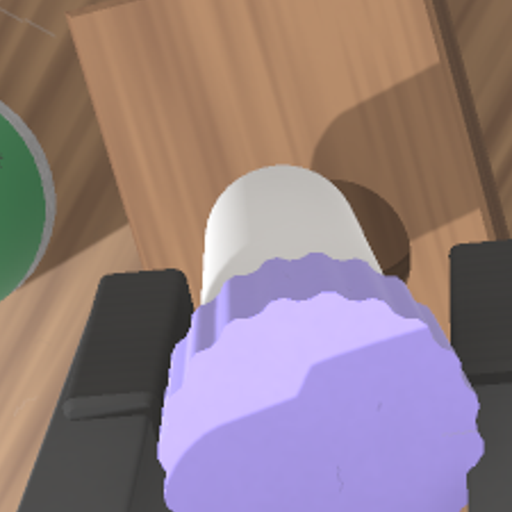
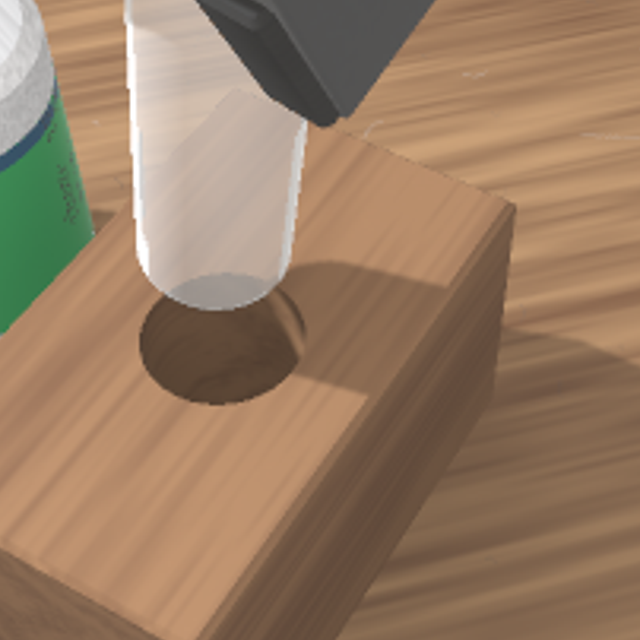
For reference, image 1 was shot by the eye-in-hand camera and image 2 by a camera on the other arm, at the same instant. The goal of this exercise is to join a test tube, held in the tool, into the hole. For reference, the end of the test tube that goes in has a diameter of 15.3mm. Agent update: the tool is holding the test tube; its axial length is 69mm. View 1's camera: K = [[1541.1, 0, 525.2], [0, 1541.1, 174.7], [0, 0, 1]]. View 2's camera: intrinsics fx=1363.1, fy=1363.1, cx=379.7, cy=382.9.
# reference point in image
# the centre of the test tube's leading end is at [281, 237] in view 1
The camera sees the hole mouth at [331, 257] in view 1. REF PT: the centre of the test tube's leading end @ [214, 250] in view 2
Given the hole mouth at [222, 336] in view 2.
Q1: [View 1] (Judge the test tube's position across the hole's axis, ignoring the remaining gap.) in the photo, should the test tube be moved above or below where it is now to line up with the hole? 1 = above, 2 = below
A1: 2
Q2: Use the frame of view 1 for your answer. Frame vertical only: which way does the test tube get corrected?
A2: Toward the bottom
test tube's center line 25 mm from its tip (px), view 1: [292, 290]
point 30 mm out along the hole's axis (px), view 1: [295, 326]
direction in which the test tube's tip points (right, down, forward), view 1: [-0.19, -0.14, 0.97]
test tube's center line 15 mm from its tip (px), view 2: [218, 158]
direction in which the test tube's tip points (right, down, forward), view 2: [-0.13, 0.47, 0.87]
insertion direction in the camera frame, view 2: [0.00, 0.58, 0.81]
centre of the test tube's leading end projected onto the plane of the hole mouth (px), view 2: [220, 294]
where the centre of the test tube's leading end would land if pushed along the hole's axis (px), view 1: [290, 225]
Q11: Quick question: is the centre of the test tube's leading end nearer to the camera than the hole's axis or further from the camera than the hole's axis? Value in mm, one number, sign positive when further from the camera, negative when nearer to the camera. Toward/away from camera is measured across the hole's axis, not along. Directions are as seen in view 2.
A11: 5.6
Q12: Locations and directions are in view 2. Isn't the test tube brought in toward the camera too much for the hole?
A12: No
